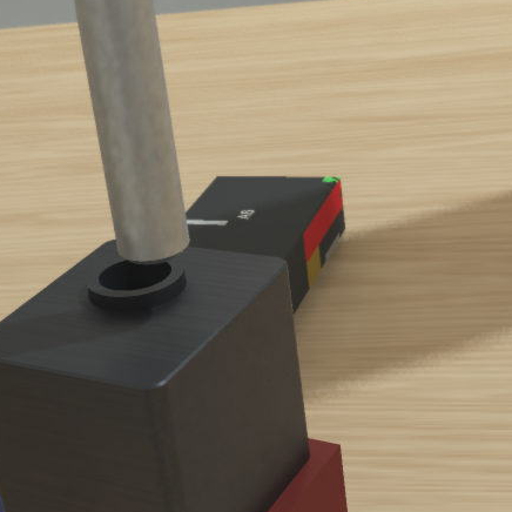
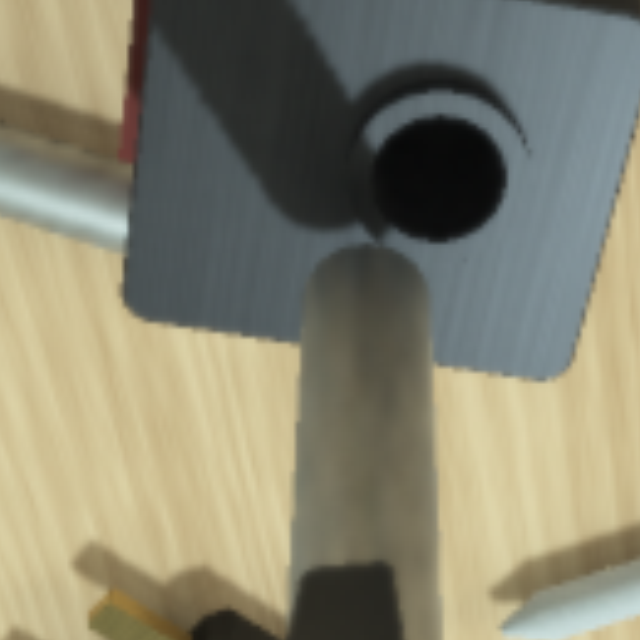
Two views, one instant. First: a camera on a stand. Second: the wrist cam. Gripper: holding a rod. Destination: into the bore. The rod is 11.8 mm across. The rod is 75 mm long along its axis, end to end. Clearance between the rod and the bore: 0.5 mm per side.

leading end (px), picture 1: (154, 251)
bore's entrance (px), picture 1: (134, 273)
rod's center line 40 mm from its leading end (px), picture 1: (115, 12)
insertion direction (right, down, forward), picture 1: [0.15, 0.91, 0.39]
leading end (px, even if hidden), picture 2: (366, 295)
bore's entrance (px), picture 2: (438, 180)
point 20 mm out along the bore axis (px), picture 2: (443, 289)
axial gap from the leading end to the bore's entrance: 7.7 mm
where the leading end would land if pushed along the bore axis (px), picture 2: (366, 254)
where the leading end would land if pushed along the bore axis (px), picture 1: (161, 293)
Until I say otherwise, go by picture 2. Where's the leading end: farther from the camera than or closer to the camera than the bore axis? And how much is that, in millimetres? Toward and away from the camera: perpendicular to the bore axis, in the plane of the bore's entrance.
farther, 7.4 mm
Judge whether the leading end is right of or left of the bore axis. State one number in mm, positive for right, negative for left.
-6.9
